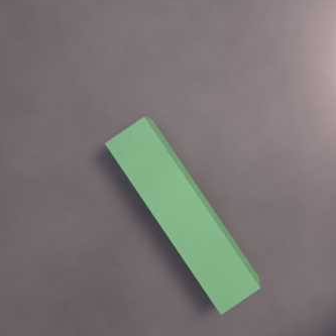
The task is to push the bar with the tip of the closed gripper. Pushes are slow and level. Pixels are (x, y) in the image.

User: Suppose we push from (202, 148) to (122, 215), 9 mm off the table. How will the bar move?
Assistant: It slides, and turns counterclockwise by about 45° (seen from above).
